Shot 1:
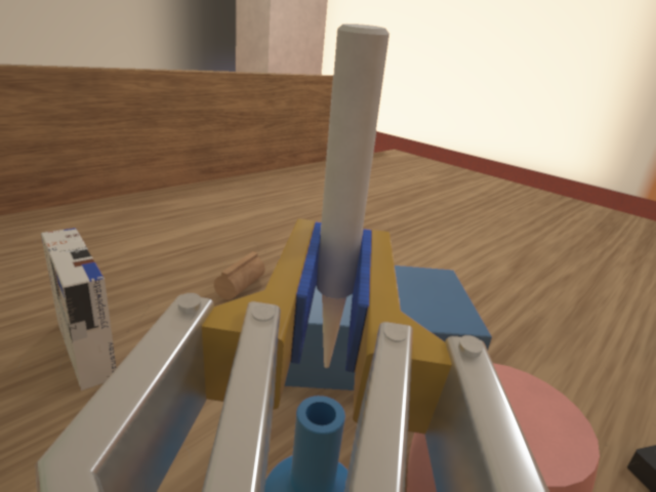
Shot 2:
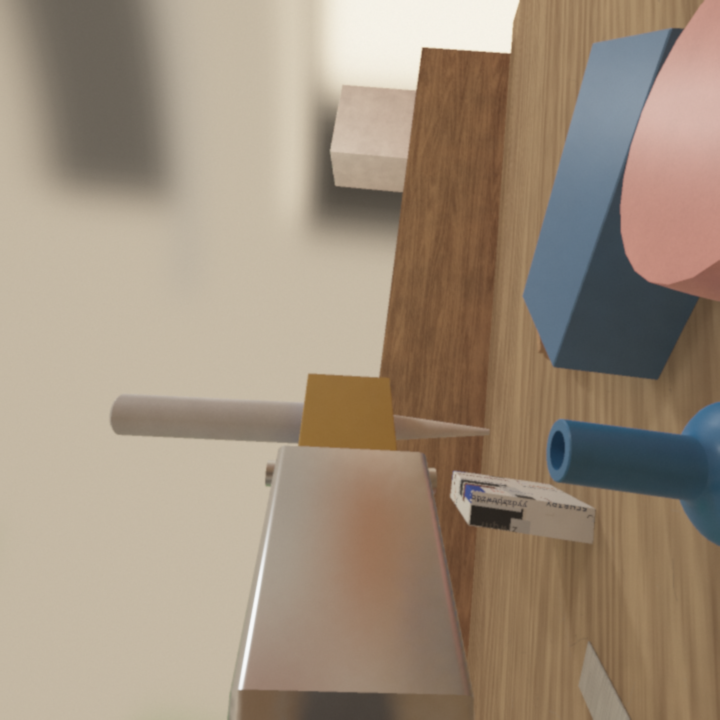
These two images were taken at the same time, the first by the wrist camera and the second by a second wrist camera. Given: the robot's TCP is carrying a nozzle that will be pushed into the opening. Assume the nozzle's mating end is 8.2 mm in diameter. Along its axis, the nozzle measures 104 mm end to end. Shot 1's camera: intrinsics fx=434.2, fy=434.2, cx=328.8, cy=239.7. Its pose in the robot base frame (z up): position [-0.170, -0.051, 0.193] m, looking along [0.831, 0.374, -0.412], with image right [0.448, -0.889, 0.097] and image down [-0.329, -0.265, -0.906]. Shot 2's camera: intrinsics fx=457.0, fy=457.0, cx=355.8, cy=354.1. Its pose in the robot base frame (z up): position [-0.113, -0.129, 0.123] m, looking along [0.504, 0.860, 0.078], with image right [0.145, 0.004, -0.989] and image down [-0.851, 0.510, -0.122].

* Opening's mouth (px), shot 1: [321, 413]
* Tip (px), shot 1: [326, 365]
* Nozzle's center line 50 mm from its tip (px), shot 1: [340, 239]
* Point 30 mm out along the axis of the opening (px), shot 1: [329, 343]
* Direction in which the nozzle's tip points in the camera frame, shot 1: [-0.08, 0.86, 0.51]
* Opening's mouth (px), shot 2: [557, 450]
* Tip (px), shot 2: [488, 432]
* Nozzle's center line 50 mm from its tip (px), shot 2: [311, 423]
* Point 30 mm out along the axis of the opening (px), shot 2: [446, 435]
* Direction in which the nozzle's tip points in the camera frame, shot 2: [1.00, 0.05, 0.01]
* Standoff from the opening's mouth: 18 mm
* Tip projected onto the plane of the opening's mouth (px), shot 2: [554, 440]
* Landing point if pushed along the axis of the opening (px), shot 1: [321, 405]
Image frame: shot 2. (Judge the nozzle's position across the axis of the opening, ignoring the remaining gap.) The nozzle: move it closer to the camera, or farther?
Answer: Closer
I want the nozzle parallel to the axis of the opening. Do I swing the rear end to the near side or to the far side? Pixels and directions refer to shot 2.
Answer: Far side
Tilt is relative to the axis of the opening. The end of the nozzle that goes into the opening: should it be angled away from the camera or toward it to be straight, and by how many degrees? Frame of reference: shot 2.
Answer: Toward the camera, 4.2°
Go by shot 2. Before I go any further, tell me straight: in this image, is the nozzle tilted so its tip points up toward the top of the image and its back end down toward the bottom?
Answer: Yes
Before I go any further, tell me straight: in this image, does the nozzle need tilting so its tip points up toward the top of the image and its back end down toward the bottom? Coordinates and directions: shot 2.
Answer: No
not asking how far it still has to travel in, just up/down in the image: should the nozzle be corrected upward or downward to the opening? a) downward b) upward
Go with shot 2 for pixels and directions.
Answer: a
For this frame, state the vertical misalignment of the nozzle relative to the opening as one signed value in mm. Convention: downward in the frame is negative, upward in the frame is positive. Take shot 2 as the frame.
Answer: +2 mm
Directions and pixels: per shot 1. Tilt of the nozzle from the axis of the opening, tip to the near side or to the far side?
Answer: Far side
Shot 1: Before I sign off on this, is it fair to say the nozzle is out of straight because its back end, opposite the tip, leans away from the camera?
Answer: No
